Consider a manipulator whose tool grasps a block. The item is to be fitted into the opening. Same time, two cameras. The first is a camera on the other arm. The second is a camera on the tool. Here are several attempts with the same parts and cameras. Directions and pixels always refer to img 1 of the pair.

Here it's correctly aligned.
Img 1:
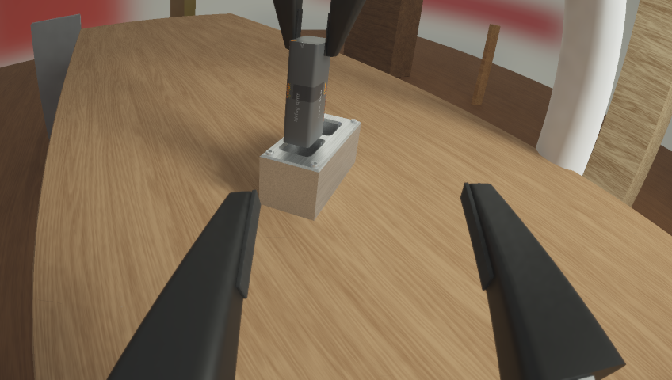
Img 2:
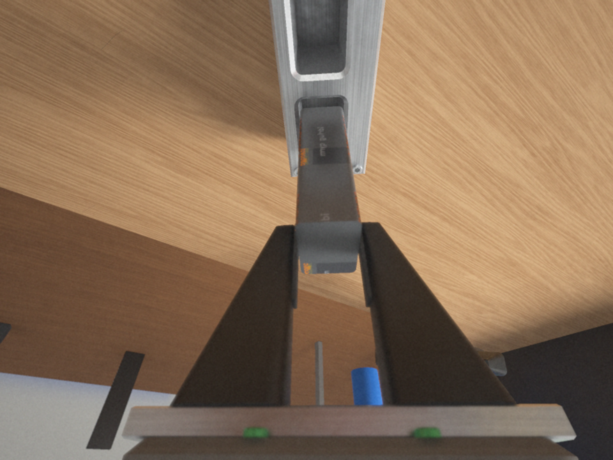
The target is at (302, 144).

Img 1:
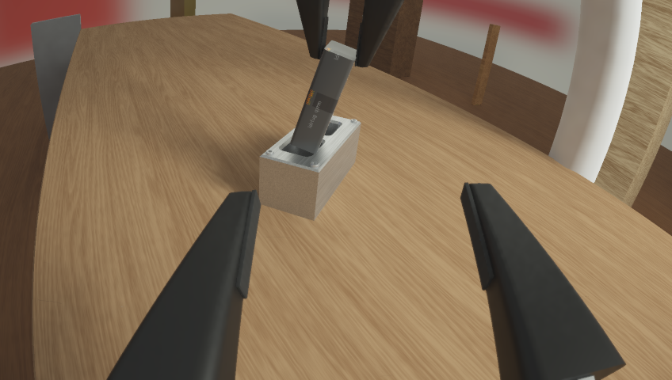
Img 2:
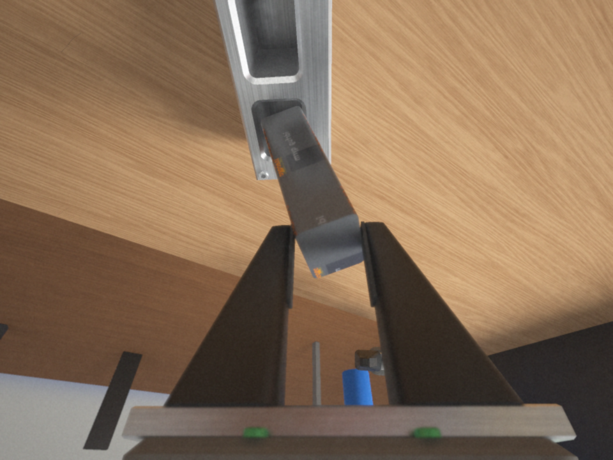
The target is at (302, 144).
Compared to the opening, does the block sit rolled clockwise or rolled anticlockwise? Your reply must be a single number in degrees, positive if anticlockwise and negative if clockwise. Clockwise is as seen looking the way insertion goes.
10.6

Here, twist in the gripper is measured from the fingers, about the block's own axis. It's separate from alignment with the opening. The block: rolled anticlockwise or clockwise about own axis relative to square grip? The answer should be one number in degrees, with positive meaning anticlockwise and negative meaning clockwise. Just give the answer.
10.6

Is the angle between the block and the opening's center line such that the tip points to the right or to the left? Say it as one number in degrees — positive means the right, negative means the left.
-13.7

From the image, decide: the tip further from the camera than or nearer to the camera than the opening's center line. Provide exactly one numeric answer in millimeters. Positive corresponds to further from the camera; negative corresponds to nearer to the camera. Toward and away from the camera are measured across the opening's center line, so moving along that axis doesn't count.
-1.9

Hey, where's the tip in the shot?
(307, 140)

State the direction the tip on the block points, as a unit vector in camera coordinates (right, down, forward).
[-0.34, 0.73, 0.59]

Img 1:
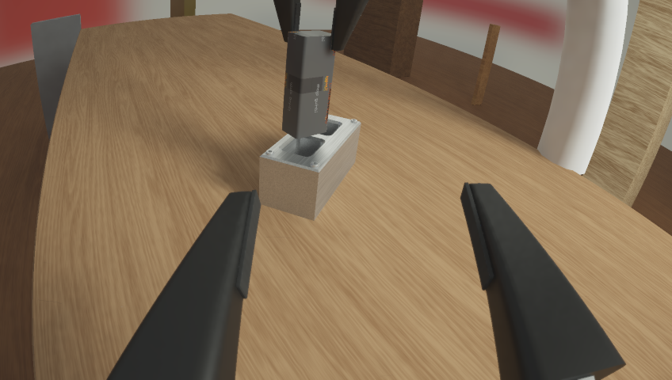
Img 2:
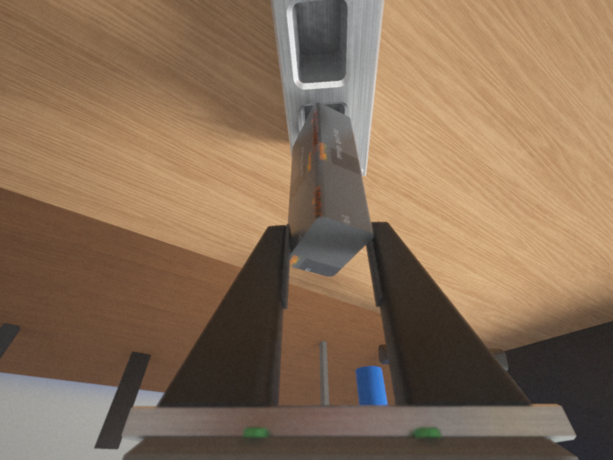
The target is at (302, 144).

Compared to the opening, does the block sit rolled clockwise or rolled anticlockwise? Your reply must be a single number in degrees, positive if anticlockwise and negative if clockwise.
-29.6

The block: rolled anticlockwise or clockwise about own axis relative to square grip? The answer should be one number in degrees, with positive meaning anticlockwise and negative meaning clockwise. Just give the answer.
-28.7

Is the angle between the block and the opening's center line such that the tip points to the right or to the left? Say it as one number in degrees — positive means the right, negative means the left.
0.0

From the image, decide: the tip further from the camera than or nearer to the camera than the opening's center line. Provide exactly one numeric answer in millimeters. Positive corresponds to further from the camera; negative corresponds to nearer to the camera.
5.6

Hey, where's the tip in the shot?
(304, 130)

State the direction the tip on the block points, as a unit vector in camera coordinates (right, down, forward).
[-0.11, 0.83, 0.54]

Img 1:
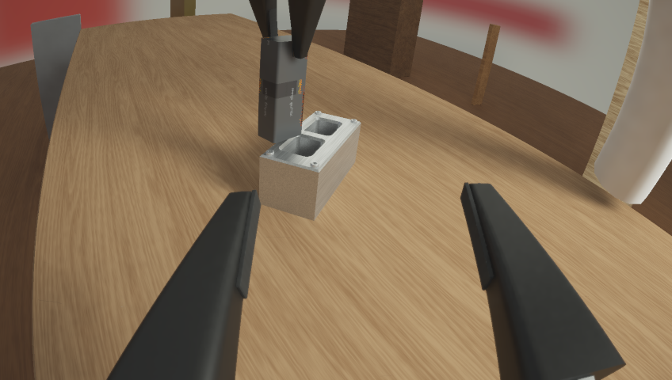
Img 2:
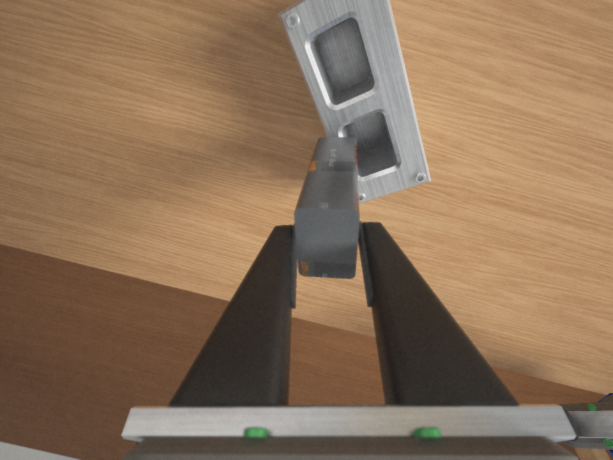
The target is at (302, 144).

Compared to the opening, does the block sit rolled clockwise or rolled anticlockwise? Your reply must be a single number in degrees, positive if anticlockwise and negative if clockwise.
-21.8

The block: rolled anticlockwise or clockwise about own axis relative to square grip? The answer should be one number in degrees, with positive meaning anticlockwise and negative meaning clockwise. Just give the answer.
-0.7

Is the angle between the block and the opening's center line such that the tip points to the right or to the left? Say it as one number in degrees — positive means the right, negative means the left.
0.2

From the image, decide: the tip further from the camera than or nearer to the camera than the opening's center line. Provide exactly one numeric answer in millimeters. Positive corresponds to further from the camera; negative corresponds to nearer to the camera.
7.7

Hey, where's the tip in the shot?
(279, 134)

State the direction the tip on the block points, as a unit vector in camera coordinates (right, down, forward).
[-0.10, 0.84, 0.53]

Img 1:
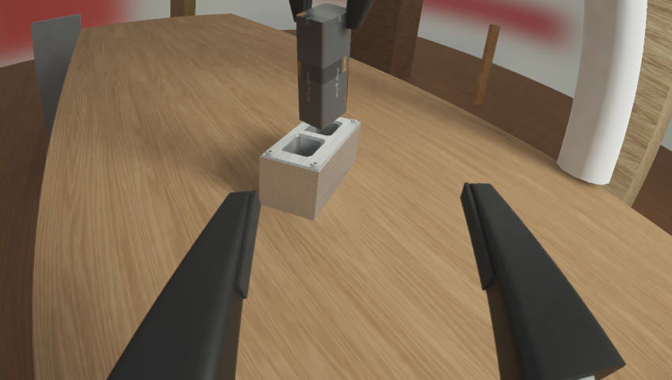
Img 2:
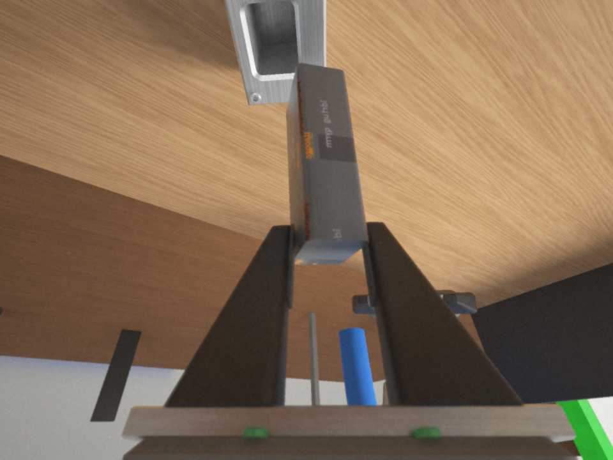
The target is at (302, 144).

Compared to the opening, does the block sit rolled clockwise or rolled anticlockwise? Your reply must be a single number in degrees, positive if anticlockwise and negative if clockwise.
-15.8

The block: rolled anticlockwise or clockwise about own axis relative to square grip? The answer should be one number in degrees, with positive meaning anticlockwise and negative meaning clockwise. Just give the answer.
-16.5

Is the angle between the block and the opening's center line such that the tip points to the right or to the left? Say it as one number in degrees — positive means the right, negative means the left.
4.7

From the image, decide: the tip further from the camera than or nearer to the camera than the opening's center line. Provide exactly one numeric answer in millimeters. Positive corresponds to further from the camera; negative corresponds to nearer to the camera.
-16.2

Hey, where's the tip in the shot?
(323, 114)

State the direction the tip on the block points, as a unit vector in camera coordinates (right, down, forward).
[-0.03, 0.68, 0.74]
